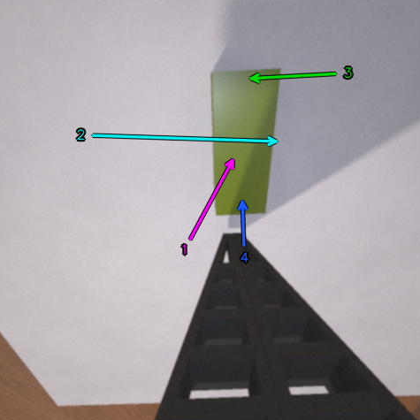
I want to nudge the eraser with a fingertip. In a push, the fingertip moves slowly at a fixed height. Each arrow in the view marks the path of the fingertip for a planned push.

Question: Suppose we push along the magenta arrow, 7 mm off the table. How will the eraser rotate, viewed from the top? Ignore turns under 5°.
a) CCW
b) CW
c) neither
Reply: a
